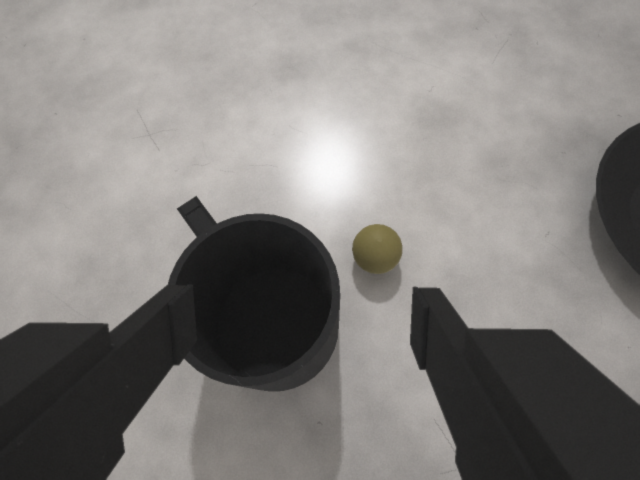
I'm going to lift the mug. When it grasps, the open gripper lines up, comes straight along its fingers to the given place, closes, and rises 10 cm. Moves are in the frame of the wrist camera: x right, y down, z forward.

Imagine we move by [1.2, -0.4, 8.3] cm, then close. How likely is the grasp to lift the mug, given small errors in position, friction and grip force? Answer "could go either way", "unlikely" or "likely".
likely

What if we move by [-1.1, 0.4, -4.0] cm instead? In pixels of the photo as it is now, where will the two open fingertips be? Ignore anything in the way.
[80, 367] and [401, 372]
